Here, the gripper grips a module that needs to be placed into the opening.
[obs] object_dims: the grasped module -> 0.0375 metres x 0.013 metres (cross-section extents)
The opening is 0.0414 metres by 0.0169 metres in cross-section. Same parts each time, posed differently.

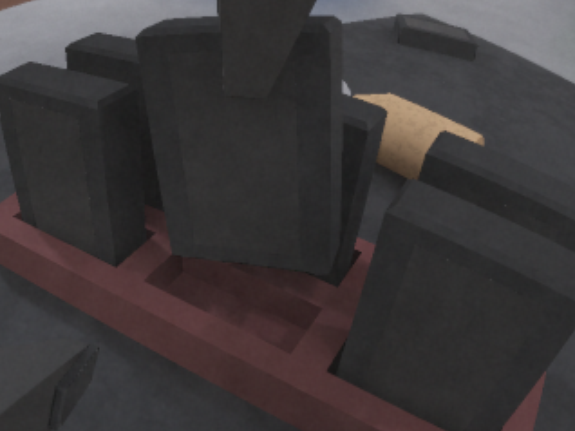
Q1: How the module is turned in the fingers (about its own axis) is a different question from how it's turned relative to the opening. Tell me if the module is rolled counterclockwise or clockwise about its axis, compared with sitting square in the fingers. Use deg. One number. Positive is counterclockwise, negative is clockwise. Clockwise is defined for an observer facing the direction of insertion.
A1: -21.7
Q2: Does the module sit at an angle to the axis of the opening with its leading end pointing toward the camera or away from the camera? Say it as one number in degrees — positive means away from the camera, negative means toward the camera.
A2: -6.8
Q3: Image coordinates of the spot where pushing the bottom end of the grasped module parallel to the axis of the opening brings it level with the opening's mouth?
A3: [253, 283]

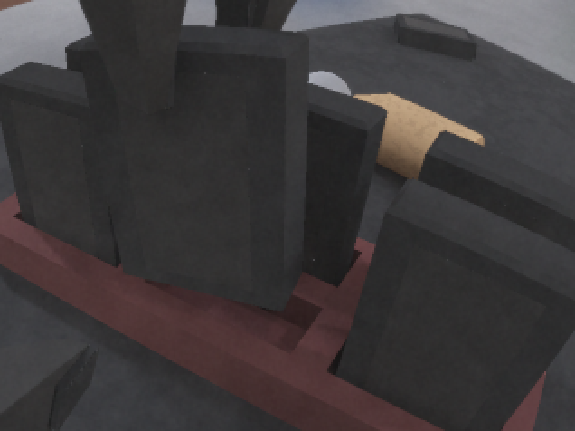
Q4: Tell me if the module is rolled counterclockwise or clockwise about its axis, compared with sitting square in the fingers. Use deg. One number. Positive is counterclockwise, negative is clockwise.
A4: +19.0
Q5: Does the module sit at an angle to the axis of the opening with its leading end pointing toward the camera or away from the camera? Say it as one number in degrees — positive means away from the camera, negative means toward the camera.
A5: -3.4
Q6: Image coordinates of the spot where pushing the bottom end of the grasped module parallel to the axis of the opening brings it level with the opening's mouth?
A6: [210, 310]

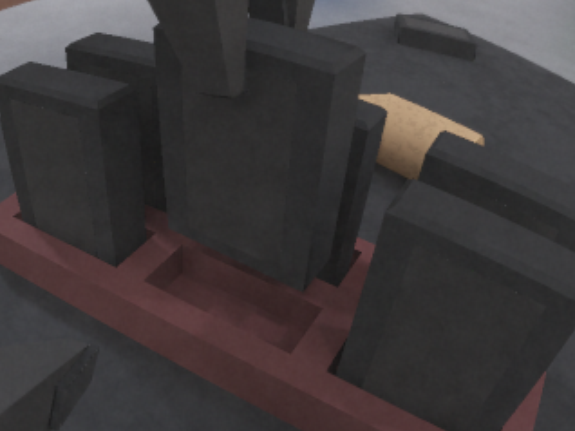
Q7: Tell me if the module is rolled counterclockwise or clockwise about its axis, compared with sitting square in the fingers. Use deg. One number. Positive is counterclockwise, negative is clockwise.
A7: 0.0
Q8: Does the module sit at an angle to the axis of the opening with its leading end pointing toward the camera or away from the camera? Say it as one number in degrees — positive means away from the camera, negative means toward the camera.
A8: +2.9
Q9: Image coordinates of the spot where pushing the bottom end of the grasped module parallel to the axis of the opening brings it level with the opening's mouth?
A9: [244, 275]

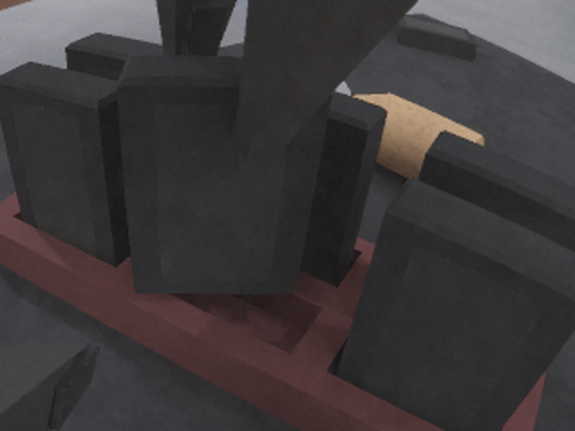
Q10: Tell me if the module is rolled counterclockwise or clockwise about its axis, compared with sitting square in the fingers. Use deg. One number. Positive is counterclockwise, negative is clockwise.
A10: -30.3
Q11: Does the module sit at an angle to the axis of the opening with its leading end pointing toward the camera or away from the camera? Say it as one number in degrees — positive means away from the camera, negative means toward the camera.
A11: +0.8
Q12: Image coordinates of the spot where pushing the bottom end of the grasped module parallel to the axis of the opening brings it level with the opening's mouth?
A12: [214, 285]
